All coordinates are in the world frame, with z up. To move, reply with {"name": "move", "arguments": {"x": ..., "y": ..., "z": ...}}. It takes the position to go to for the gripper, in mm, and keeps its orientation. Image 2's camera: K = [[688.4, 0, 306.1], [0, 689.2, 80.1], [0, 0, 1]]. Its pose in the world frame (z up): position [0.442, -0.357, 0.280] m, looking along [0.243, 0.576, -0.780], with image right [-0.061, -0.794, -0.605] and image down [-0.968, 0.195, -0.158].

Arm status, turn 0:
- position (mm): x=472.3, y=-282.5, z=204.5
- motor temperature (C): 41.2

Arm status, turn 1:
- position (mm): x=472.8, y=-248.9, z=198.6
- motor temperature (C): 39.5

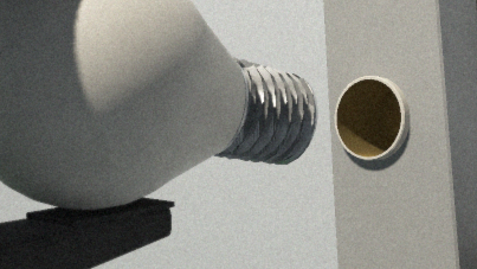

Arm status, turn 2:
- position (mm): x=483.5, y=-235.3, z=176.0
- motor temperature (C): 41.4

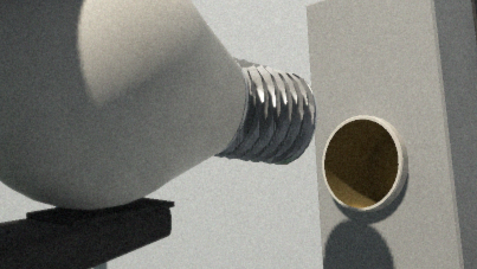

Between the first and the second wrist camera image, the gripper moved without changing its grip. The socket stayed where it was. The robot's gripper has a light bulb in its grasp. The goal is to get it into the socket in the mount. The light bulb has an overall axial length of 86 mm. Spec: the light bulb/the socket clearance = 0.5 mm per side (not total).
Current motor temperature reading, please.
41.4 C
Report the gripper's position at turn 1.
x=472.8, y=-248.9, z=198.6
